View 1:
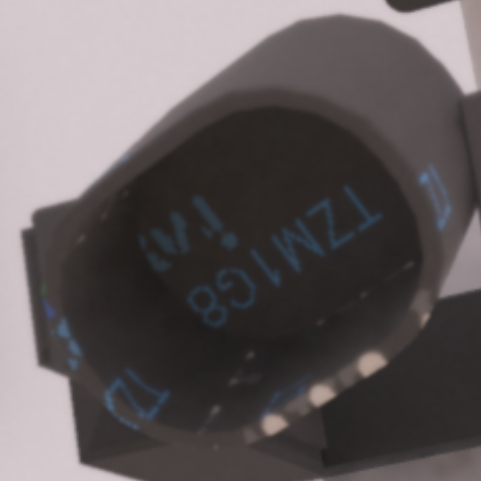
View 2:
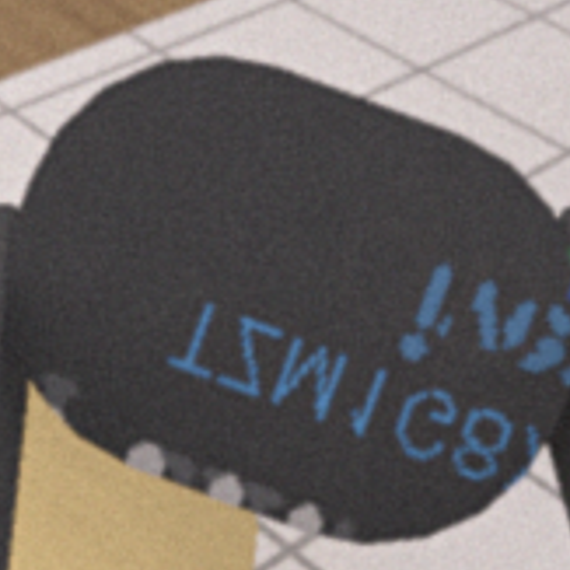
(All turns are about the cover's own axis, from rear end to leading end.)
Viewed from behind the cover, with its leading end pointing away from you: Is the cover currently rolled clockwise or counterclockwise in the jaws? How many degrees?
clockwise, 20.4 deg

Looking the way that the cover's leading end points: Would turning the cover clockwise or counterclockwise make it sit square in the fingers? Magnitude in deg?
counterclockwise, 20.4 deg

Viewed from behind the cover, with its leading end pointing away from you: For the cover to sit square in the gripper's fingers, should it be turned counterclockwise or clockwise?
counterclockwise

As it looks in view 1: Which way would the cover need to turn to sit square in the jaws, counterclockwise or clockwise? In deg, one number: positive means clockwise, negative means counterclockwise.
+20.4
